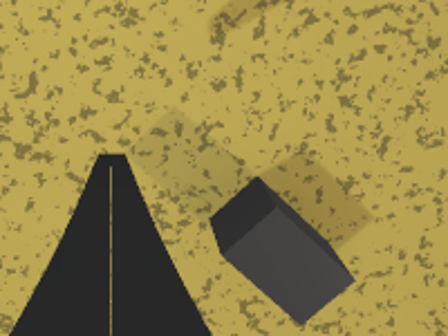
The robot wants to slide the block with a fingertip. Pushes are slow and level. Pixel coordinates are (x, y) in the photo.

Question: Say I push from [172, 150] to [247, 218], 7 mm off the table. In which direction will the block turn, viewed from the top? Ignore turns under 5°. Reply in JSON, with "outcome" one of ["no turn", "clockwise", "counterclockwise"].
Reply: {"outcome": "no turn"}
